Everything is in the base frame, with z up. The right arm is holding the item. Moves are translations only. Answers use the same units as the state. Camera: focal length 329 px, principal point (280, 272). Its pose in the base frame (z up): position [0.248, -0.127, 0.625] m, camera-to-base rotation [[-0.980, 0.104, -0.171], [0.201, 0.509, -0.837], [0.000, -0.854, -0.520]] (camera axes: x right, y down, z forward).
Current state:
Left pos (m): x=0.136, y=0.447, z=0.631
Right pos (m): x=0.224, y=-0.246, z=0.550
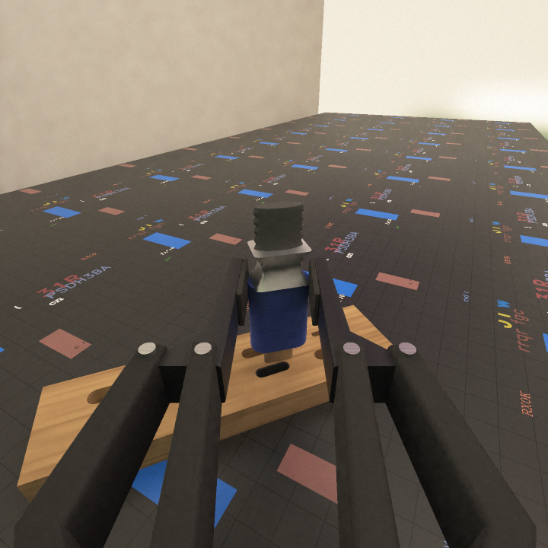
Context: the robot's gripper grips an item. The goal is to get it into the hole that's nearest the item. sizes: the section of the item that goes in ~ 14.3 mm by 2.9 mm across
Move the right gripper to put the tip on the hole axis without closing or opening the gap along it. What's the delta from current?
x=0.003, y=0.002, z=0.000

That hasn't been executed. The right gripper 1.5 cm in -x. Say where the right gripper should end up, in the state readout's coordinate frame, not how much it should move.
x=0.209, y=-0.246, z=0.550
